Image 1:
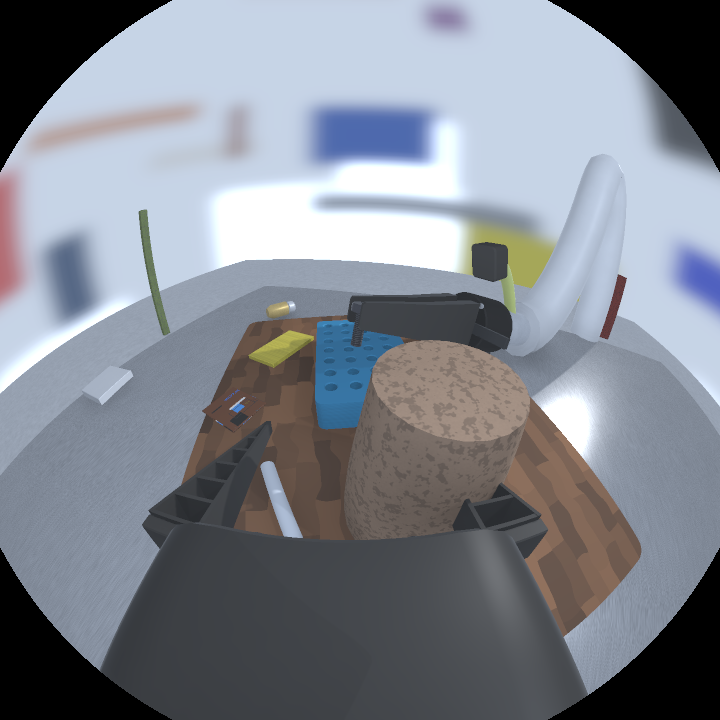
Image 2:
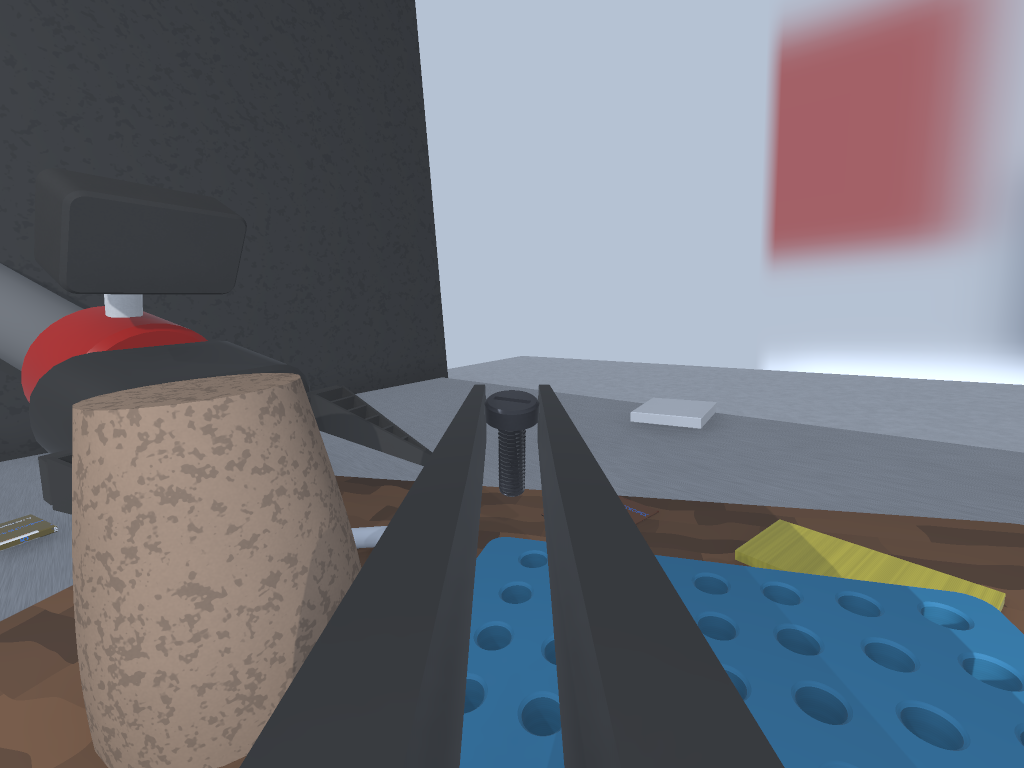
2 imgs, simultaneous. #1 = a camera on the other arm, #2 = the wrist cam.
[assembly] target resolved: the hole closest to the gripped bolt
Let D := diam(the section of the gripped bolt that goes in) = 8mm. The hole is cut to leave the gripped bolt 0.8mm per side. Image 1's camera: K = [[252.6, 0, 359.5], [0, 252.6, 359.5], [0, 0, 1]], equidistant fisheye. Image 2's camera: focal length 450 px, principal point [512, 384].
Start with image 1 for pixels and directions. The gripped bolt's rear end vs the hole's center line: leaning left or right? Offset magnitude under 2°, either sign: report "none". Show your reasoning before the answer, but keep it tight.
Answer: Leading end at [355, 345]
10 mm back along its center line: [358, 331]
If it were straight, that would be at [356, 332]
The difference has a component of 2.4 px right
At about 1.46 px/mm, that's 2.4 / 1.46 = 1.6 mm
Its rear end leans asin(1.6 / 10) = 9° that way, so its leading end points left
=> Right

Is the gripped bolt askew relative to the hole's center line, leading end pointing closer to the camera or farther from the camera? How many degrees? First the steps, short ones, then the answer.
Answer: If it were straight, the gripped bolt would be seen about 62° from end-on
It's seen about 71° from end-on
Its rear end leans 71 - 62 = 9° farther from the camera, so its leading end points closer to the camera
=> Closer, 9°

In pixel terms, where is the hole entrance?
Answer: [356, 384]

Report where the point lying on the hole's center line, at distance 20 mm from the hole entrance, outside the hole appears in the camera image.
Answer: [356, 362]

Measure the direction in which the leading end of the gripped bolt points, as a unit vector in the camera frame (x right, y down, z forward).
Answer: [-0.18, 0.91, 0.38]

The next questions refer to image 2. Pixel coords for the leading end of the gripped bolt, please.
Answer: [511, 489]

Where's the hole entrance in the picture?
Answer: [516, 592]

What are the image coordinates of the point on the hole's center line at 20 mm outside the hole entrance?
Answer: [512, 533]

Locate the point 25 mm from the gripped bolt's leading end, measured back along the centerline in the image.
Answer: [511, 415]

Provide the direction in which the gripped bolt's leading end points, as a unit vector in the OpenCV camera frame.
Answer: [0.00, 0.92, 0.39]

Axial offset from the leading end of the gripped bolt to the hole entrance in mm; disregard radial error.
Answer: 34.3 mm

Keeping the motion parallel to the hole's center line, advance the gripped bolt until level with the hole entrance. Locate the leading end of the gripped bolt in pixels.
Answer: [518, 592]

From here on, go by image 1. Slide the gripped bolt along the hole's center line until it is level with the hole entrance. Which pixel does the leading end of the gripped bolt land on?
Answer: [355, 384]
